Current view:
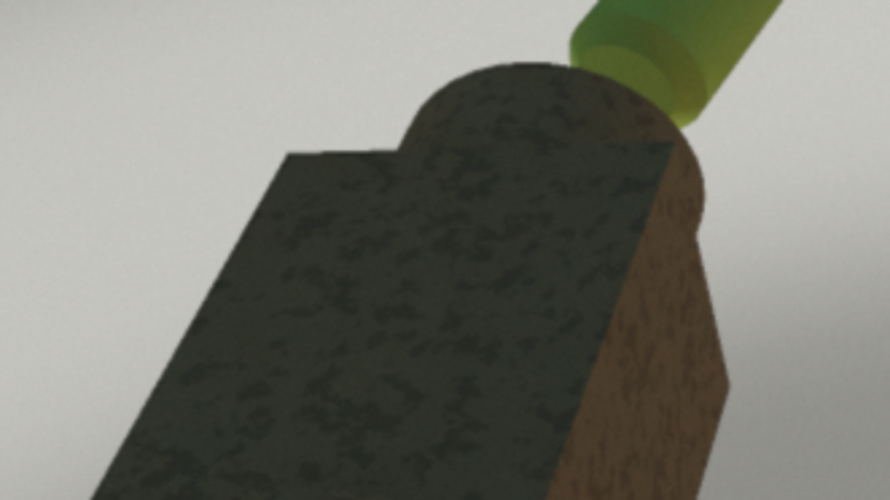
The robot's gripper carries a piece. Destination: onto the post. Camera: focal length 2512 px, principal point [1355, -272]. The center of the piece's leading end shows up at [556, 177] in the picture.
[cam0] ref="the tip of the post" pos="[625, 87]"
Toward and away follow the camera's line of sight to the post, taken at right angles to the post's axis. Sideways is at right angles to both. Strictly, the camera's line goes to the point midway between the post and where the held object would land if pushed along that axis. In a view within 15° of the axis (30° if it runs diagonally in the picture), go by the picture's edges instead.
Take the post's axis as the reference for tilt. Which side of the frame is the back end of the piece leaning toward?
Right

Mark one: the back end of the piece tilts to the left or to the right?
right

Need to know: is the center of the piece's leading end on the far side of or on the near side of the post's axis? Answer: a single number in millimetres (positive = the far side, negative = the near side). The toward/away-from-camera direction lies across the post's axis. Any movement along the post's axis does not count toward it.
-0.1

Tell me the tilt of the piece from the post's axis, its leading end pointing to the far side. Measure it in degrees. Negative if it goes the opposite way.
10

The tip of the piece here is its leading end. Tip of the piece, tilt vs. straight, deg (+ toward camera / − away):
-10°
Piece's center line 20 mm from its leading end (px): [452, 423]
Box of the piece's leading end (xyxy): [404, 58, 706, 288]
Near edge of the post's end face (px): [647, 59]
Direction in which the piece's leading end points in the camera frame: [0.00, -0.51, 0.86]
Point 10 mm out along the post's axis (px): [544, 192]
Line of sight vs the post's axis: 50°
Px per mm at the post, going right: 16.0
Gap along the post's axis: 8.7 mm
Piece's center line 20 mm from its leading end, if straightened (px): [365, 423]
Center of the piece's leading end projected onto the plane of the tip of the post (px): [626, 86]
